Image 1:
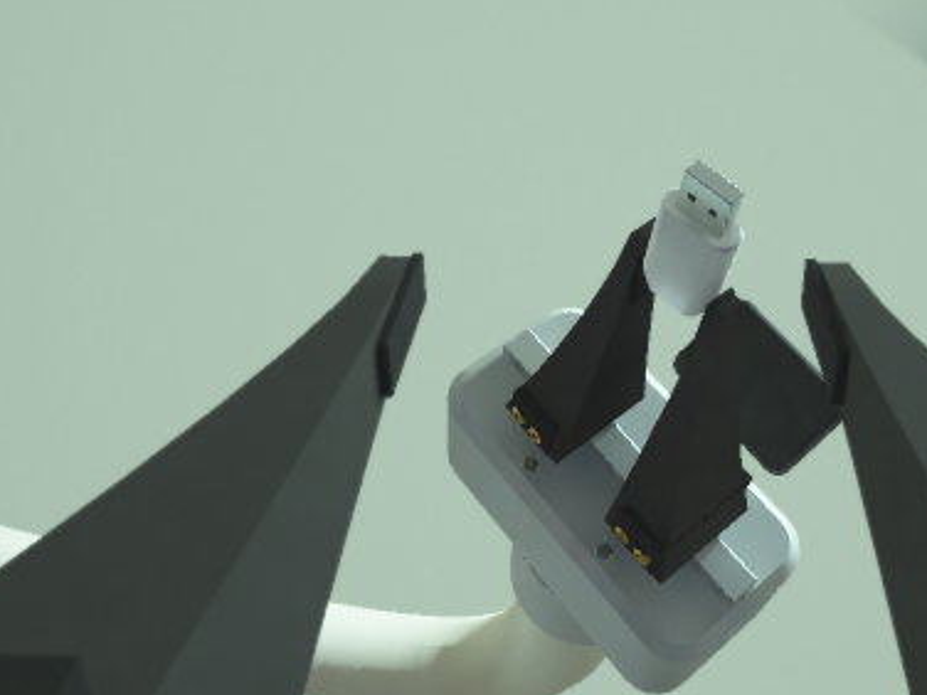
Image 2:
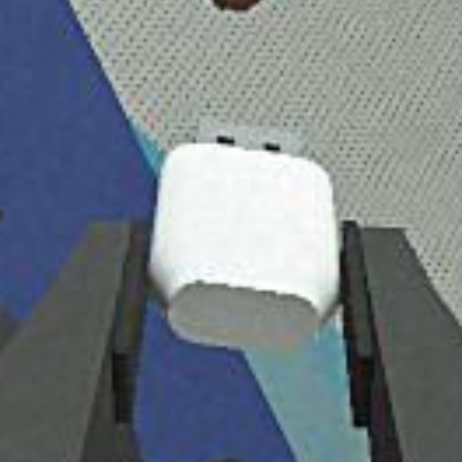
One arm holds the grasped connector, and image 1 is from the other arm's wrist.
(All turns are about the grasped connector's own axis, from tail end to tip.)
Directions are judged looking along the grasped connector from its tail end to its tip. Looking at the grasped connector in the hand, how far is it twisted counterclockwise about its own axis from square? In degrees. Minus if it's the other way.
-8
